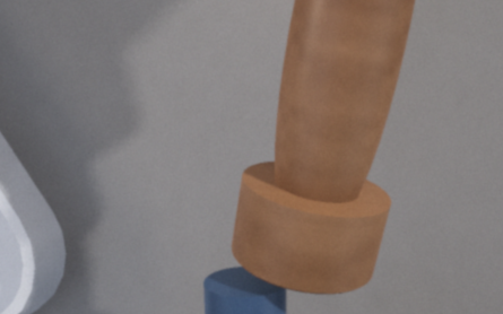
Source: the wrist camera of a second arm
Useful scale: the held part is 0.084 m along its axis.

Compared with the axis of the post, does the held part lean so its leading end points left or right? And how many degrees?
left, 9.4°
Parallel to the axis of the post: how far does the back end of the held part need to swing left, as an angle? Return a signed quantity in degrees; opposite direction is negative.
+9.4
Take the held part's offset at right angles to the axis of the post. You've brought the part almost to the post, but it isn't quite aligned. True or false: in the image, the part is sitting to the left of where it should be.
False
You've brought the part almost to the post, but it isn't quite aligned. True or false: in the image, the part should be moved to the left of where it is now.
True
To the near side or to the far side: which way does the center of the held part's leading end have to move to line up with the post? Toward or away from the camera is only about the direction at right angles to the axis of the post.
near side
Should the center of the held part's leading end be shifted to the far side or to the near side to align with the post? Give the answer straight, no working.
near side
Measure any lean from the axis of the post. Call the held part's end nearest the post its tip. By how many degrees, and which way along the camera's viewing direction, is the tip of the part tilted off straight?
6.8° away from the camera
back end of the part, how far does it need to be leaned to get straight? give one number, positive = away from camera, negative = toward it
+6.8°
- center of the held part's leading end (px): (302, 258)
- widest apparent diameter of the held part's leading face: 143 px
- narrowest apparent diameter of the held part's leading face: 63 px
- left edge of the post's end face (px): (203, 281)
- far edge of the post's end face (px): (247, 266)
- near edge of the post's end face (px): (243, 297)
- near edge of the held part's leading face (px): (304, 294)
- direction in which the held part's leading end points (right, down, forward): [-0.16, 0.91, 0.38]
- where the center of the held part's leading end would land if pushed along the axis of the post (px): (301, 275)
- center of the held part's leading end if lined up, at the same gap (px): (245, 263)
